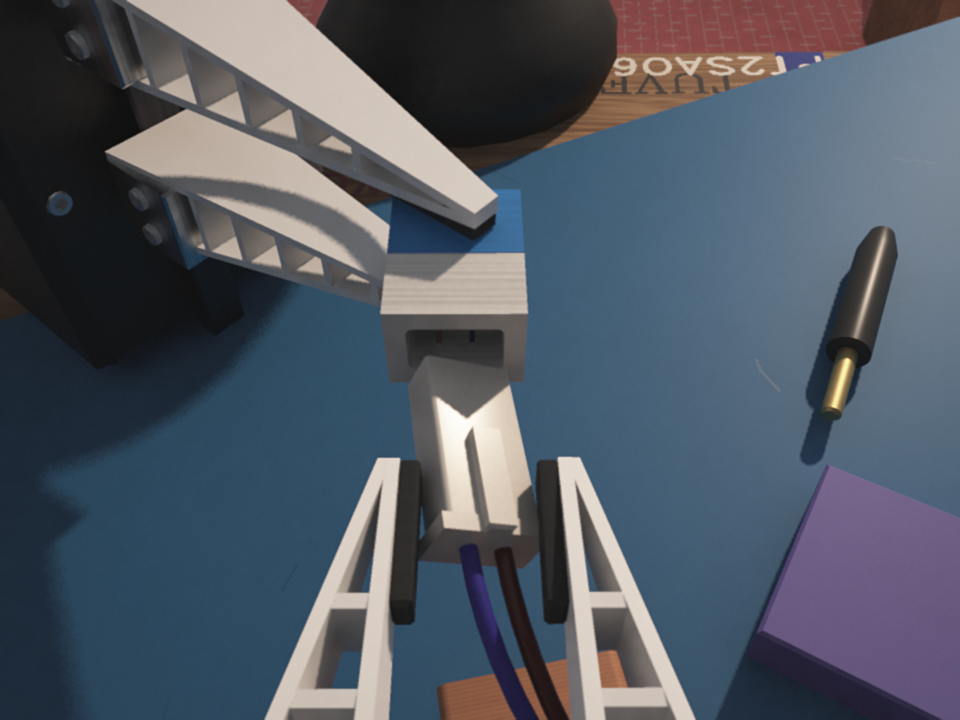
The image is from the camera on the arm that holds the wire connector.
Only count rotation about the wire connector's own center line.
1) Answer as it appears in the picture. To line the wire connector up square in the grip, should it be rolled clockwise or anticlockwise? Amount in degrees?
25 deg anticlockwise
